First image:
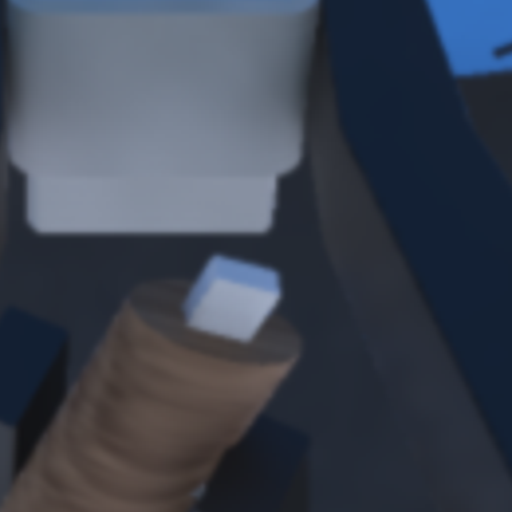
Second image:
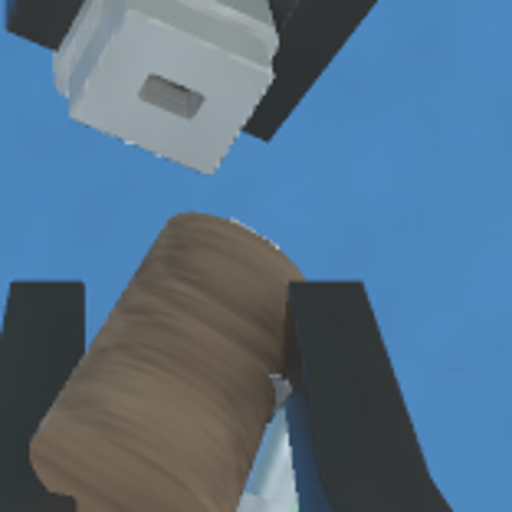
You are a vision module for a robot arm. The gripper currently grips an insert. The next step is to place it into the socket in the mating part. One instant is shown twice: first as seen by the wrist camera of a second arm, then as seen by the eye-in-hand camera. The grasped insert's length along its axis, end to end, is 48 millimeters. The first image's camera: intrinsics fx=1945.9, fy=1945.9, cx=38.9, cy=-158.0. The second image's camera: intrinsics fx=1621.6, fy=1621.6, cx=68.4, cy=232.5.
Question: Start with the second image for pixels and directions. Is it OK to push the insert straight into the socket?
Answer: No. Swing the insert's tail end 15 degrees right and 14 degrees away from the camera, pivoting on its tip. Shift the insert 5.1 mm left and 8.0 mm toward the camera. Then guide it straight in.

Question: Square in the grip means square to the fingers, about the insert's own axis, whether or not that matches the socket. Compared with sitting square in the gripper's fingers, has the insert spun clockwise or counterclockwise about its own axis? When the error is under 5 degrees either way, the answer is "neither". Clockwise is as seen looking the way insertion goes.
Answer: clockwise

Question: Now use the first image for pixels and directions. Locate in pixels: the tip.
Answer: (247, 275)

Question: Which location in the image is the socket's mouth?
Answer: (147, 162)

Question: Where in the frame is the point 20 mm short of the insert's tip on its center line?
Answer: (152, 418)

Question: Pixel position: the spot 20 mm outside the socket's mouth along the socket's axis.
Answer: (138, 331)

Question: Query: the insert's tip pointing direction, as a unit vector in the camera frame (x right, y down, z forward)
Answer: [0.35, -0.75, -0.56]

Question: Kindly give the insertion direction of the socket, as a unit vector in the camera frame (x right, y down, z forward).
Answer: [0.00, -0.79, -0.62]

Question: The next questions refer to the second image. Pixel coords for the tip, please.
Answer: (249, 241)

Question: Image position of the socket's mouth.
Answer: (171, 97)

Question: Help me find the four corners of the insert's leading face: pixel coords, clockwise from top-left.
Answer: (229, 215), (281, 246), (268, 266), (217, 235)

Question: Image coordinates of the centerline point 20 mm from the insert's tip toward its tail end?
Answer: (206, 328)

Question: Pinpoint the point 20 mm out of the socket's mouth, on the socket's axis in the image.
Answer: (187, 200)

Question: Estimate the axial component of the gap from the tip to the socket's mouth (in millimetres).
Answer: 16.8 mm

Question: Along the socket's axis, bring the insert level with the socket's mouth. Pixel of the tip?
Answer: (230, 152)

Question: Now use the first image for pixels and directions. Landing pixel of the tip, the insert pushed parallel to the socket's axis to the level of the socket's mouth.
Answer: (261, 131)
